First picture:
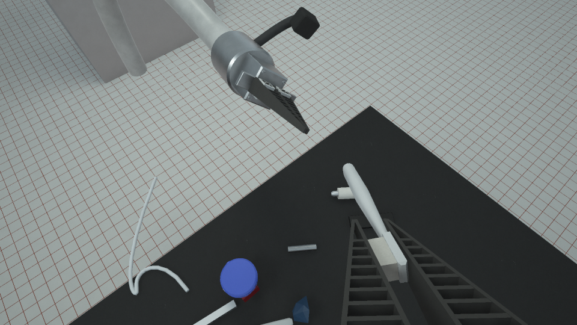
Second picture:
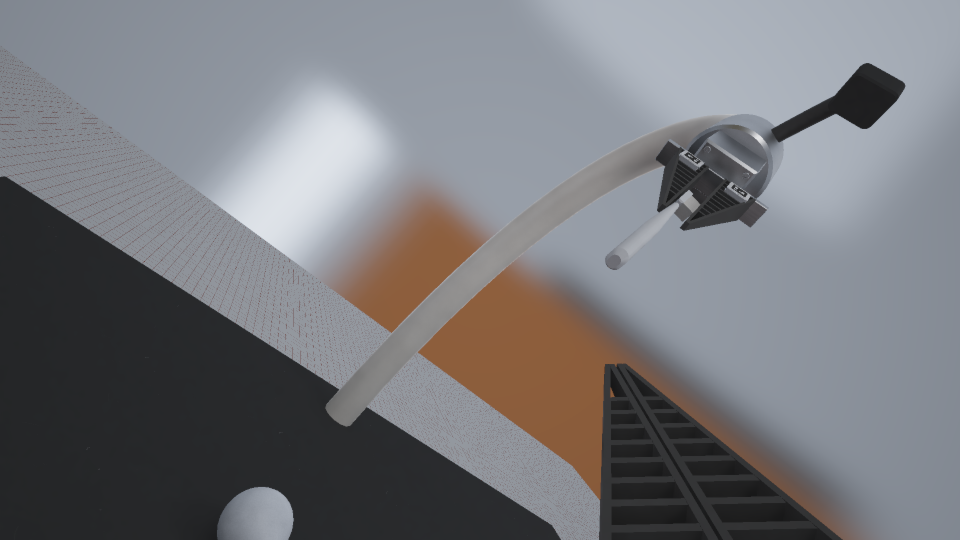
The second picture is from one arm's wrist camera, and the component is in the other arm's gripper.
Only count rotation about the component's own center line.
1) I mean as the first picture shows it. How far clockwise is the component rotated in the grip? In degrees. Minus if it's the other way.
-11
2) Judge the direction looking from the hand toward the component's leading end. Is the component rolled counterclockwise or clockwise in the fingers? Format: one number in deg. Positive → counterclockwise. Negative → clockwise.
11
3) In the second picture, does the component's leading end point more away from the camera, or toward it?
toward
